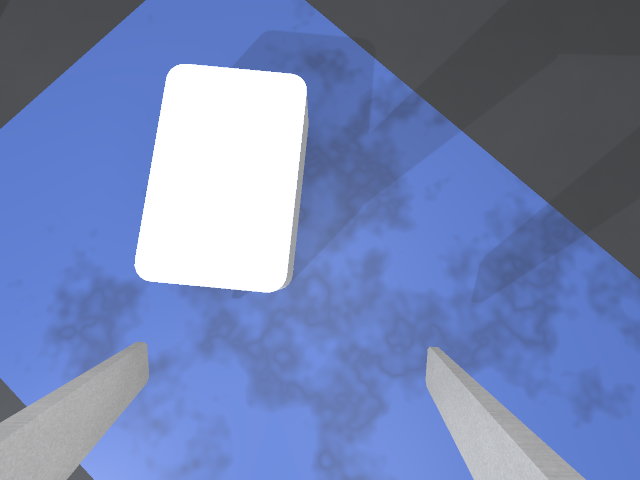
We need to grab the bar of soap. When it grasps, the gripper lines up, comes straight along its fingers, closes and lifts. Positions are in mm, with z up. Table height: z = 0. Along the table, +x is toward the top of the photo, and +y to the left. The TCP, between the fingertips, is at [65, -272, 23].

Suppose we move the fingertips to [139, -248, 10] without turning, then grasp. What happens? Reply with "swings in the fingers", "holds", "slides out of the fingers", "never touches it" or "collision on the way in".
holds

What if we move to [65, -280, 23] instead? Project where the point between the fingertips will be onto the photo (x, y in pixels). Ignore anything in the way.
[311, 362]

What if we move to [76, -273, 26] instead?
[291, 333]

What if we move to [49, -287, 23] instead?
[330, 407]
